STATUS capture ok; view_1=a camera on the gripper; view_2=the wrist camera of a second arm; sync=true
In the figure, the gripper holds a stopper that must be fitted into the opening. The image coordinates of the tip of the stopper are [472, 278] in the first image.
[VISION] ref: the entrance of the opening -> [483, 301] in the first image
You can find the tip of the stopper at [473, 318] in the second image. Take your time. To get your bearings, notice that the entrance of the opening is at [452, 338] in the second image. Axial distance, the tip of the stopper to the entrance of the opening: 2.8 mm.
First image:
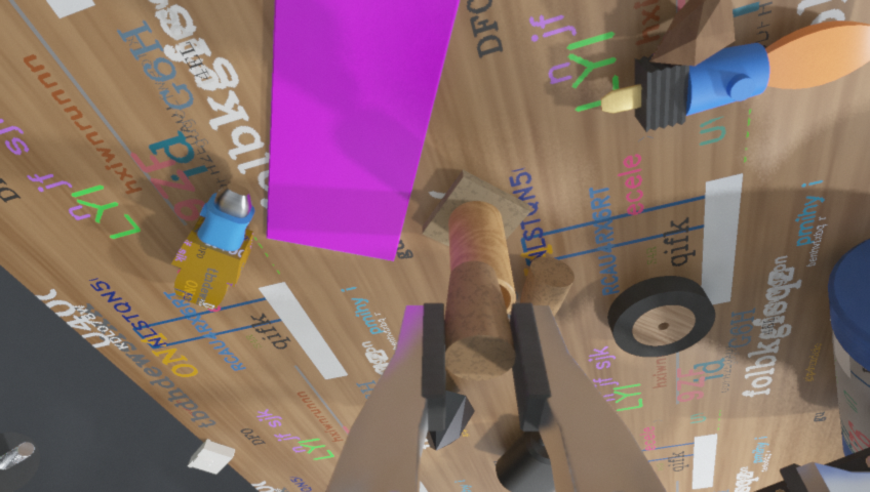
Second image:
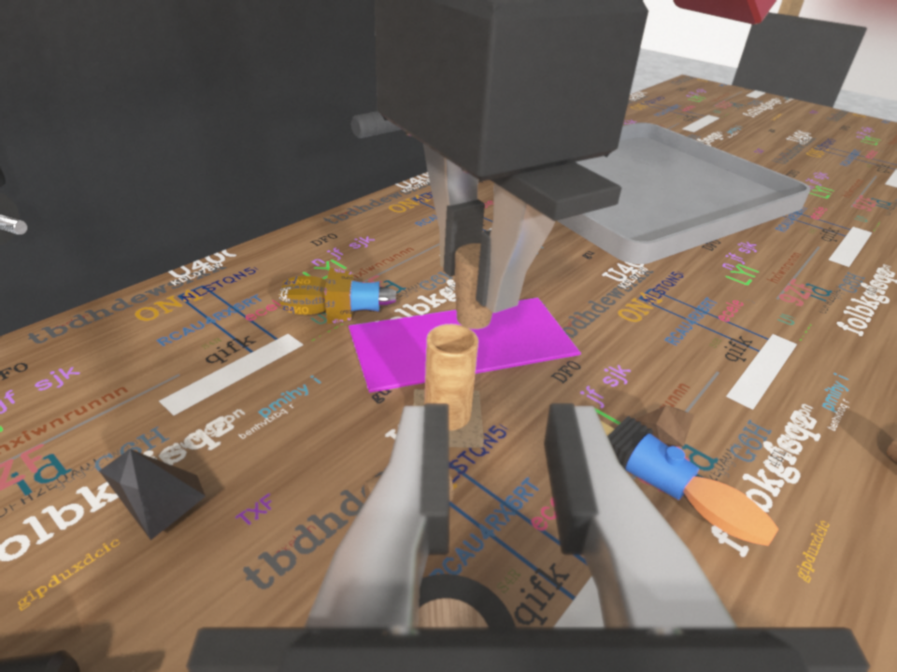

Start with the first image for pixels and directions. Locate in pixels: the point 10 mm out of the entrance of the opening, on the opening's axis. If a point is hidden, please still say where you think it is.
[486, 325]
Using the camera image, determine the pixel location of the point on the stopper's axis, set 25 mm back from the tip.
[478, 346]
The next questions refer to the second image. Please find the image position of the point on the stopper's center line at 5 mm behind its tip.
[474, 308]
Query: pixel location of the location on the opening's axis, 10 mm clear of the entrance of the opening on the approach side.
[454, 317]
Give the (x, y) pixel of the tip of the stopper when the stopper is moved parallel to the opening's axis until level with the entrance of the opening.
[473, 324]
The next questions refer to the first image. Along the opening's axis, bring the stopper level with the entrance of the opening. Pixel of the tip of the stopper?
[472, 271]
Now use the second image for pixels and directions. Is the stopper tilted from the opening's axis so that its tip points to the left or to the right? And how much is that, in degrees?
0.0°
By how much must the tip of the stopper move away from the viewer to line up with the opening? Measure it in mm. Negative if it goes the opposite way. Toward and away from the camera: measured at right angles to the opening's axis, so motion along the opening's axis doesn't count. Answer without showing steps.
-10.3
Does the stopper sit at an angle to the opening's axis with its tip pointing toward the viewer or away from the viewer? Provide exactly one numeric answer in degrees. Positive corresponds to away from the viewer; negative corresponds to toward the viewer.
0.0
